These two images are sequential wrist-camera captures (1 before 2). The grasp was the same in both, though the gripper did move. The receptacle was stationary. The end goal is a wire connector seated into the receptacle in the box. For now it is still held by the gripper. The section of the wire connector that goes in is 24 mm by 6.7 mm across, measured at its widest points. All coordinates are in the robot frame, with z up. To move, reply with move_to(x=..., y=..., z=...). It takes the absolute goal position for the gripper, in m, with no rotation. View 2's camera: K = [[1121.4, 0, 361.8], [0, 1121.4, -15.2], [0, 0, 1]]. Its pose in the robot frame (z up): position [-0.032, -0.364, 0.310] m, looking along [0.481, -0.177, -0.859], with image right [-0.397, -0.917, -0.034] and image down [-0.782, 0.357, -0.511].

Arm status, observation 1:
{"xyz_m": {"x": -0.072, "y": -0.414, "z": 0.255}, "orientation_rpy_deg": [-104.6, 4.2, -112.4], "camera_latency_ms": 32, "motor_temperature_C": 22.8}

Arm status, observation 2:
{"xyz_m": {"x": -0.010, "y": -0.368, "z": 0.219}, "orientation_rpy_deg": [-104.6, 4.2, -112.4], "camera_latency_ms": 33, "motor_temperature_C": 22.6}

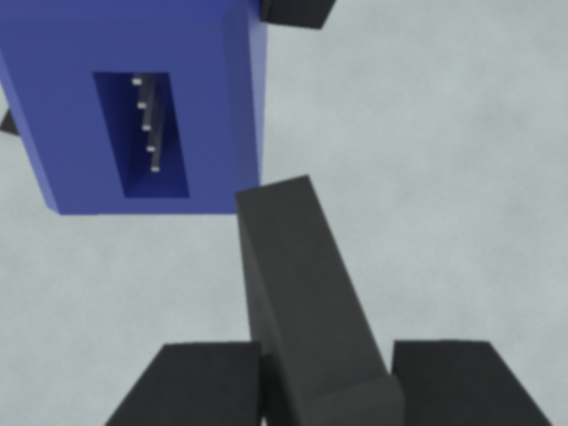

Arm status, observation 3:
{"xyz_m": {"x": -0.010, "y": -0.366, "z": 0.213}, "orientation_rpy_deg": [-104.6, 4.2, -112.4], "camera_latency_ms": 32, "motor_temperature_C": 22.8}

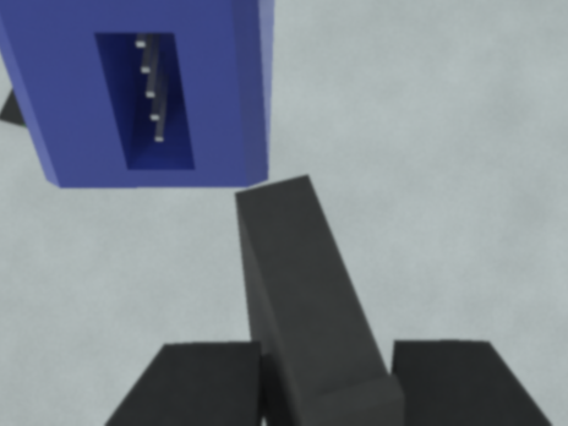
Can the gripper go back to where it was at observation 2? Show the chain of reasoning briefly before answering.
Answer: Now at {"x": -0.010, "y": -0.366, "z": 0.213}
Move by {"x": 0.000, "y": -0.002, "z": 0.006}
x: -0.010 + 0.000 = -0.010
y: -0.366 - 0.002 = -0.368
z: 0.213 + 0.006 = 0.219
=> move_to(x=-0.010, y=-0.368, z=0.219)
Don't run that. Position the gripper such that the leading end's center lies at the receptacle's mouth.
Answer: move_to(x=0.009, y=-0.360, z=0.217)
